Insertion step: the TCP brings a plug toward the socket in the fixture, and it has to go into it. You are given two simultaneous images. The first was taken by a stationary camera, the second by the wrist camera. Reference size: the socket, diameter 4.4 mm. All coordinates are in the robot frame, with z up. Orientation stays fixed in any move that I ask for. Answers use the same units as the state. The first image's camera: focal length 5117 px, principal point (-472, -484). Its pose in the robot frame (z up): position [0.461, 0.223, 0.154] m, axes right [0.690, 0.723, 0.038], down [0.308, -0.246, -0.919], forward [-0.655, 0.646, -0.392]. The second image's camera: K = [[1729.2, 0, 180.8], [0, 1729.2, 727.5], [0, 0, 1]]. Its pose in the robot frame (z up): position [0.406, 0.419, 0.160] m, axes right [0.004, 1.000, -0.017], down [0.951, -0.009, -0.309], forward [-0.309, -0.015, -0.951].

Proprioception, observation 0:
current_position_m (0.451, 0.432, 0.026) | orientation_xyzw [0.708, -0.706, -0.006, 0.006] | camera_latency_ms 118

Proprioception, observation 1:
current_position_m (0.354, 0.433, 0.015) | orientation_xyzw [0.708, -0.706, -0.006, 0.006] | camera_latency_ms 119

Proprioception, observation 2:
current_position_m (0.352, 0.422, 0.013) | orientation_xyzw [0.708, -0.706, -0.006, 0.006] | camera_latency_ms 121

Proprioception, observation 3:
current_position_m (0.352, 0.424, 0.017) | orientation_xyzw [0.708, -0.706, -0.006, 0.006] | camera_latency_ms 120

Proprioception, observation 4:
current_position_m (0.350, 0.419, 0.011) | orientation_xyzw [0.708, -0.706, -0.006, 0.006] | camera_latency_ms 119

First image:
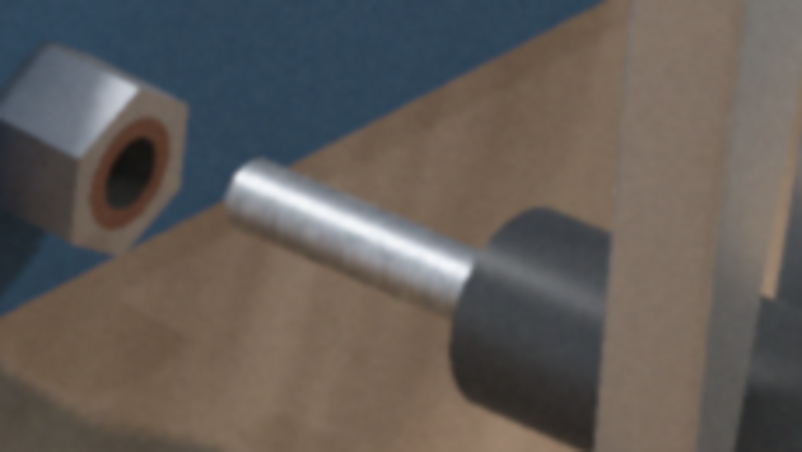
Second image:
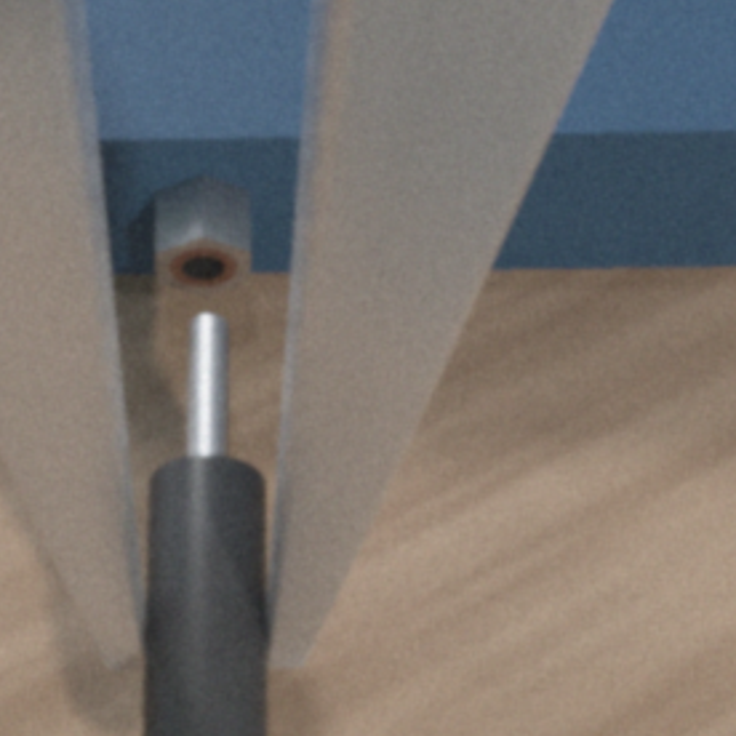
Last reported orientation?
[0.708, -0.706, -0.006, 0.006]
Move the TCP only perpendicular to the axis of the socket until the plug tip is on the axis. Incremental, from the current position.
(0.000, -0.001, -0.002)
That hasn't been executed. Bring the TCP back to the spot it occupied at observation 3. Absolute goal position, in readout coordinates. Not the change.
(0.352, 0.424, 0.017)
